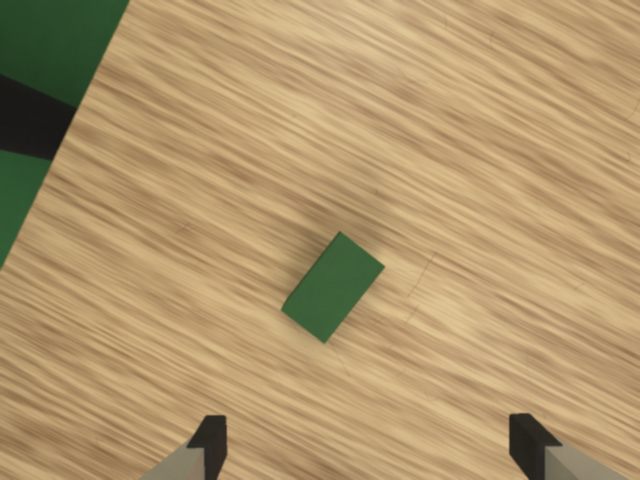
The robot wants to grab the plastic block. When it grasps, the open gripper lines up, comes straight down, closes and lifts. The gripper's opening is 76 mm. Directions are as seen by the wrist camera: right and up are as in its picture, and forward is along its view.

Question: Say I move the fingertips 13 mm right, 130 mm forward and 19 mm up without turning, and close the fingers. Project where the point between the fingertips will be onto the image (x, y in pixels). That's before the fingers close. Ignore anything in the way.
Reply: [365, 299]

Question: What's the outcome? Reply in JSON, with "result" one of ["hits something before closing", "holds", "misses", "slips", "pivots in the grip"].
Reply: {"result": "hits something before closing"}
